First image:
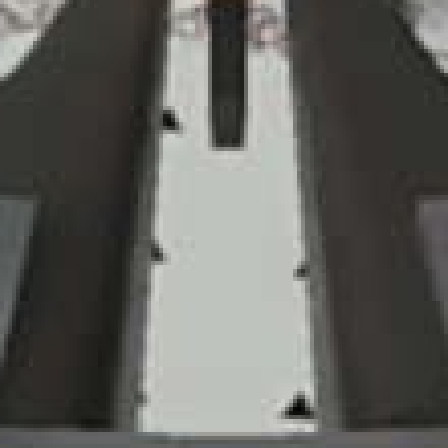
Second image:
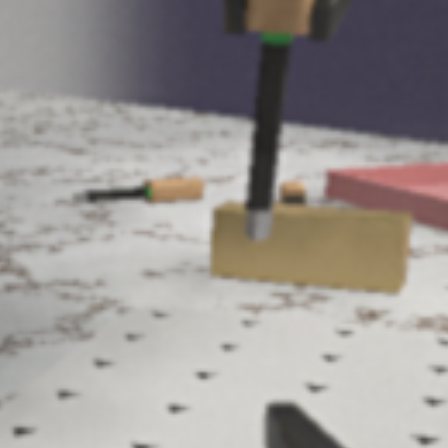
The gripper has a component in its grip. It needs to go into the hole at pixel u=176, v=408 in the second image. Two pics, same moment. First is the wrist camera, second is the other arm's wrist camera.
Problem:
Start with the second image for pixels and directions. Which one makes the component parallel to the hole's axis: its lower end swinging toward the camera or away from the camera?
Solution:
toward

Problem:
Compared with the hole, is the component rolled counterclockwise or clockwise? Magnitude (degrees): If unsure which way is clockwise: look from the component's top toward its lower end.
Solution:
Unclear from this view: somewhere between 1 degree counterclockwise and 34 degrees counterclockwise. I'd look again from closer, or from another side.

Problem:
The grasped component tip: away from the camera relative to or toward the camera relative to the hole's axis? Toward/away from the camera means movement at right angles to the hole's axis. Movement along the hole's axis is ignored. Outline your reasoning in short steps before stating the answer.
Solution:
The second image: lower end at [256, 238], hole at [176, 408]
The first image: lower end at [228, 142], hole at [310, 269]
Let g be the gap along the axis, d the offset away from the second image's camera, and s the offset to the right in the second image
s ≈ 14.8 mm
In the second image it looks 33.5 mm out along the axis: 0.94 g + 0.35 d - 0.01 s = 33.5
In the first image it looks 12.7 mm out along the axis: 0.4 g - 0.83 d - 0.4 s = 12.7
Solving: g = 37.4 mm, d = -4.4 mm
Answer: toward

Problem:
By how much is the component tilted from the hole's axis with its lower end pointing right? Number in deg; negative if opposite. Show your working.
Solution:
Lower end at [256, 238]
30 mm back along its center line: [272, 79]
If it were straight, that would be at [263, 78]
The difference has a component of 8.6 px right
At about 5.49 px/mm, that's 8.6 / 5.49 = 1.6 mm
Its top leans asin(1.6 / 30) = 3° that way, so its lower end points left
Answer: -3
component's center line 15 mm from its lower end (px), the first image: [228, 77]
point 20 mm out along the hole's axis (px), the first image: [327, 216]
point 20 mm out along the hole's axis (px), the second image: [178, 316]
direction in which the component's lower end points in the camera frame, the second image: [-0.04, 0.92, 0.39]
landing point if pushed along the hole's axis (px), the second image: [247, 419]
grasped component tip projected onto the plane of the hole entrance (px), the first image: [212, 253]
